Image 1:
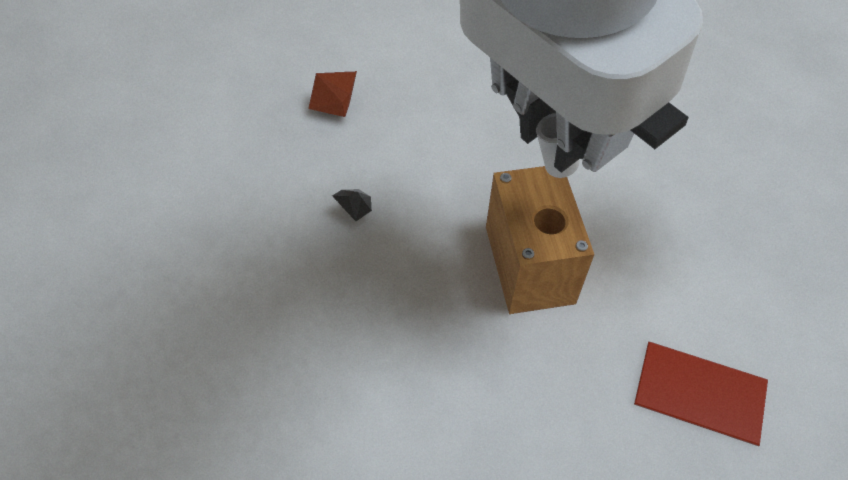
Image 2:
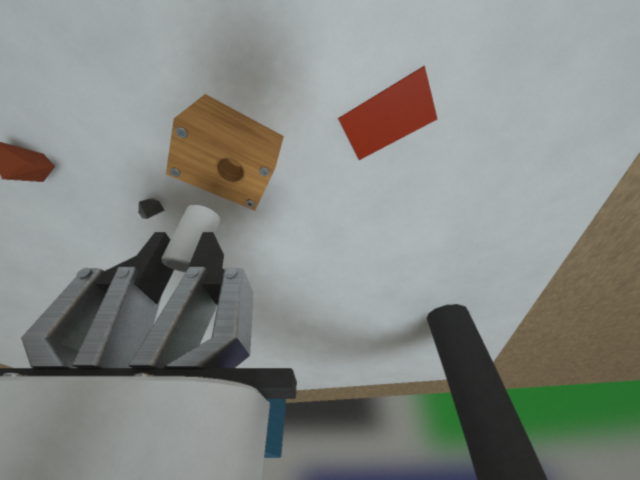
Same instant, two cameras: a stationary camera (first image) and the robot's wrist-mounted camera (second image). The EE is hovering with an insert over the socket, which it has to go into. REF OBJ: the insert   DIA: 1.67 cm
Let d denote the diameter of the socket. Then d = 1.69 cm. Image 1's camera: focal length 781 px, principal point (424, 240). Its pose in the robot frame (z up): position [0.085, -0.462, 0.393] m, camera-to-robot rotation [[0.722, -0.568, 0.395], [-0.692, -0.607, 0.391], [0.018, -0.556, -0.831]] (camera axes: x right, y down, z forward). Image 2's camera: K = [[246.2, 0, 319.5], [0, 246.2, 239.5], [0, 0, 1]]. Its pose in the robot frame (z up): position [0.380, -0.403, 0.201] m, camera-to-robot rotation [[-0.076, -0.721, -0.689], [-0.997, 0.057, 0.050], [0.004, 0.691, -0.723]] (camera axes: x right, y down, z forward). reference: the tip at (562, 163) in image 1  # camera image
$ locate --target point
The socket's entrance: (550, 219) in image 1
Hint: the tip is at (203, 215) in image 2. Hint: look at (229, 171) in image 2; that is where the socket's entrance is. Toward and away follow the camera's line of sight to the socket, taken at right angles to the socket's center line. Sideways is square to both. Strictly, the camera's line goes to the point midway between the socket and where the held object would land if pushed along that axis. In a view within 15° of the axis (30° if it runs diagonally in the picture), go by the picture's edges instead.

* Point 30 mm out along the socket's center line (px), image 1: (559, 185)
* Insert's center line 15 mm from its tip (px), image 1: (558, 145)
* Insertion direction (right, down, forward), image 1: [-0.02, 0.56, 0.83]
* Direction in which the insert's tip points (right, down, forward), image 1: [0.27, 0.47, 0.84]
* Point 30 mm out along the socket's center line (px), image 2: (216, 197)
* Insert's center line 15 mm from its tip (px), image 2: (192, 239)
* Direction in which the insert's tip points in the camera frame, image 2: [0.12, -0.85, 0.51]
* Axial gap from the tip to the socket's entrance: 46.0 mm
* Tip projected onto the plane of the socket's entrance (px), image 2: (227, 171)
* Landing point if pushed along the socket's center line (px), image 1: (547, 218)
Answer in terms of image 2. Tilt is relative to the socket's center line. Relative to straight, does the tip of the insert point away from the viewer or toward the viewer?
toward
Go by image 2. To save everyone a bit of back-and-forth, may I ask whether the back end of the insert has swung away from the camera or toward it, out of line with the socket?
Away
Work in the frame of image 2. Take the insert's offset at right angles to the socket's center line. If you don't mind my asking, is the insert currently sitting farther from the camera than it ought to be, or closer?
farther
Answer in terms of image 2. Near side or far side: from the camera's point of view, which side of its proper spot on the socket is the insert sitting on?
Far side
